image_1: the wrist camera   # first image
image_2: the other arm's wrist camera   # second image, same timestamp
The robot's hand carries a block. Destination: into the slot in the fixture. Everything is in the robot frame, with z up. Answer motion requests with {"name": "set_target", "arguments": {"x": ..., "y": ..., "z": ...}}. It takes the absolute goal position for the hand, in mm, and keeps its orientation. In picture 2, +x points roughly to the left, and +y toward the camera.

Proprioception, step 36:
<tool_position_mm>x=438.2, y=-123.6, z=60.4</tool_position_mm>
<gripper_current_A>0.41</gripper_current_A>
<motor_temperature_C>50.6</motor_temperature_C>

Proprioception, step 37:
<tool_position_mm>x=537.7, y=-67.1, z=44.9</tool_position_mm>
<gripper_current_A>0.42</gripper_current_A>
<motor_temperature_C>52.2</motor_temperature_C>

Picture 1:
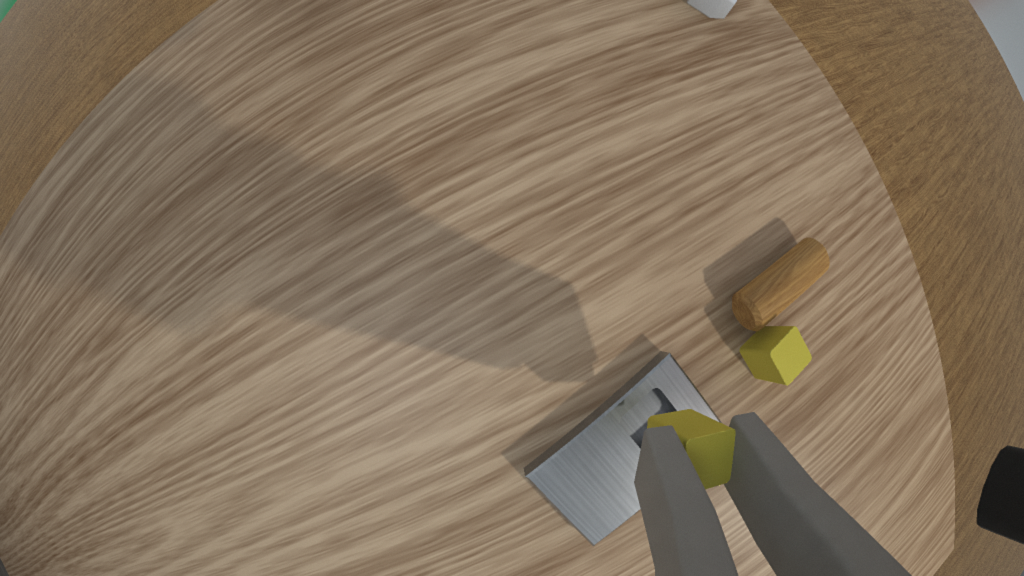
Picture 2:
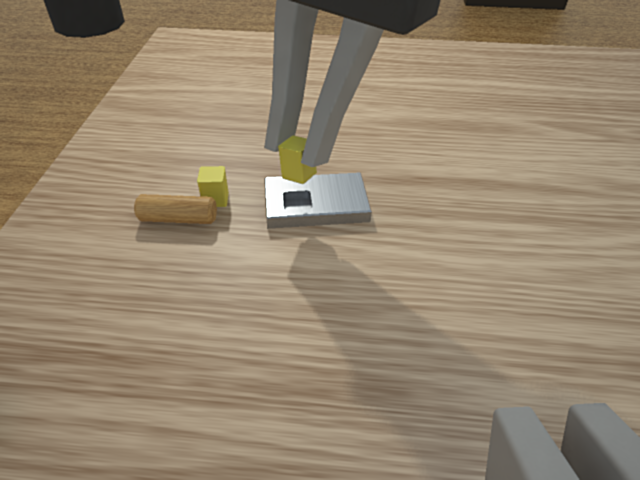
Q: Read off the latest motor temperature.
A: 52.2 C
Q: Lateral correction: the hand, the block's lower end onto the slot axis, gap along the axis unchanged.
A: {"name": "set_target", "arguments": {"x": 539.2, "y": -68.6, "z": 44.9}}
